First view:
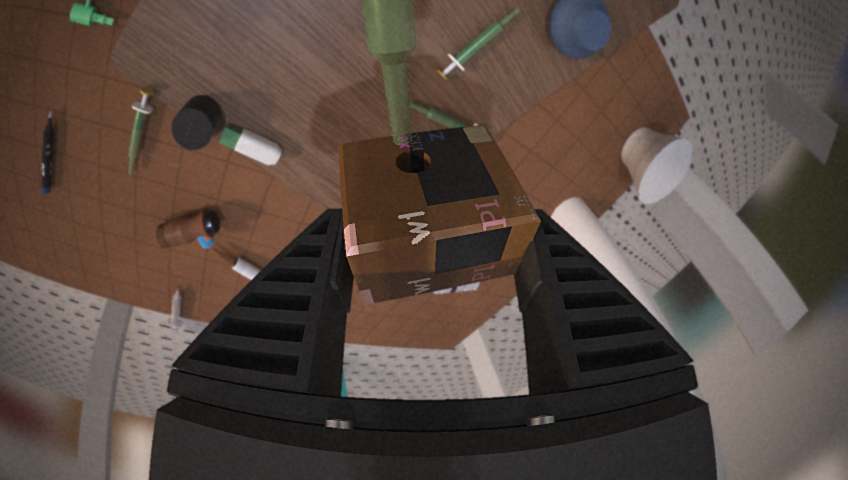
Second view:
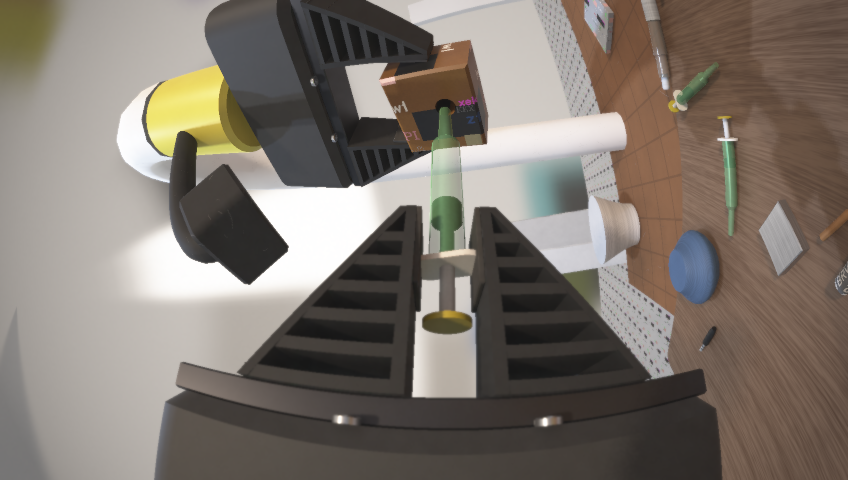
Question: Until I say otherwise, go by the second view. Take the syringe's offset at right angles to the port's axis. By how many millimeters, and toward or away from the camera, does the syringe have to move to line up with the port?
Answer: 2.3 mm away from the camera.
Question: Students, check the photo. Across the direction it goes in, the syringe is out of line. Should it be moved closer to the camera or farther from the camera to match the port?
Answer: Farther
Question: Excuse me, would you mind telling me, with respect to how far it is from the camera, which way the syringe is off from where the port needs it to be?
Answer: Too near the camera
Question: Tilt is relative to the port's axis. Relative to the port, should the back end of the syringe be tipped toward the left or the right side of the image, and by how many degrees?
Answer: Toward the left side, 7 degrees
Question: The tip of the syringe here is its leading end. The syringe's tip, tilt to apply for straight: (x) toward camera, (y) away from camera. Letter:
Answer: x
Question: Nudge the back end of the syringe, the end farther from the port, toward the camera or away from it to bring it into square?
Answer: Away from it
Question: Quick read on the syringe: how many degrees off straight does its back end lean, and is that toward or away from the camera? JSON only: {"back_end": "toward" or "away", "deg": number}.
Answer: {"back_end": "toward", "deg": 5}
